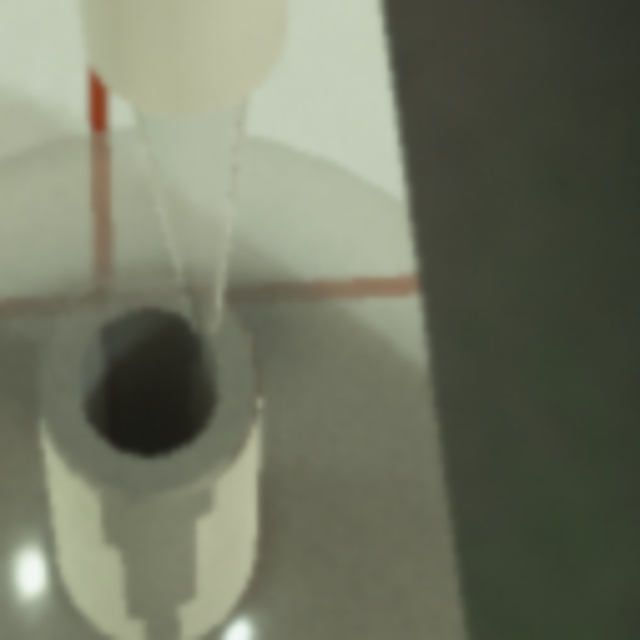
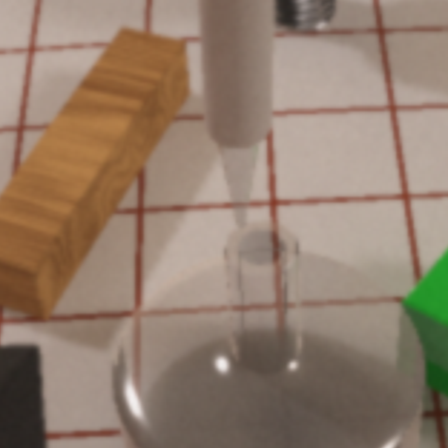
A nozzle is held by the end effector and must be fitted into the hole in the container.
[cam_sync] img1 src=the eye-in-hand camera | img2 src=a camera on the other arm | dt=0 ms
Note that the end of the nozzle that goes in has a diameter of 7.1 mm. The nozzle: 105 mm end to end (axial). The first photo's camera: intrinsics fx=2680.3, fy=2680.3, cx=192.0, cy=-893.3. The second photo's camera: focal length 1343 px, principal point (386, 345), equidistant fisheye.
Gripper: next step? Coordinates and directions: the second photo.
Swing the nozzle's back end 9° away from the camera, pivoting on its bottom. Shift the nozzle 3.3 mm right and 0.6 mm away from the camera. Then guide it straight in.

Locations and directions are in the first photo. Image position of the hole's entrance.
(149, 381)

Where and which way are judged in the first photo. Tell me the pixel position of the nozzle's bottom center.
(205, 323)

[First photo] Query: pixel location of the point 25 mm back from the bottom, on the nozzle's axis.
(186, 58)

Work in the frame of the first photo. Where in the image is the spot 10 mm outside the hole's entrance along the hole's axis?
(146, 315)

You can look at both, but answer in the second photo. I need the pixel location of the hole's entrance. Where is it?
(261, 246)

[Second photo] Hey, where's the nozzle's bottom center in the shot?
(240, 225)

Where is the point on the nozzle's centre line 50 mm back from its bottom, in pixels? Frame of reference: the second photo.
(236, 23)

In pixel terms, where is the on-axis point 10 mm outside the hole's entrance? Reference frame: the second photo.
(259, 206)

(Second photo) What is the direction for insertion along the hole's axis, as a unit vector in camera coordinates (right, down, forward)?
[-0.04, 0.61, 0.79]

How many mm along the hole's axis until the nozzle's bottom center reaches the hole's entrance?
6.5 mm

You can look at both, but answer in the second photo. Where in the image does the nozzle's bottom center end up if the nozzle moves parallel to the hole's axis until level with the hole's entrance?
(242, 250)

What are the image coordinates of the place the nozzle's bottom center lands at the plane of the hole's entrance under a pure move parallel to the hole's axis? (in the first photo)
(205, 366)

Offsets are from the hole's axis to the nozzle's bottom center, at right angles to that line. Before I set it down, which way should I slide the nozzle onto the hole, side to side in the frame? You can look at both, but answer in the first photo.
Left

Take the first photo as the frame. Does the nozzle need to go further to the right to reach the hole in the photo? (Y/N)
N
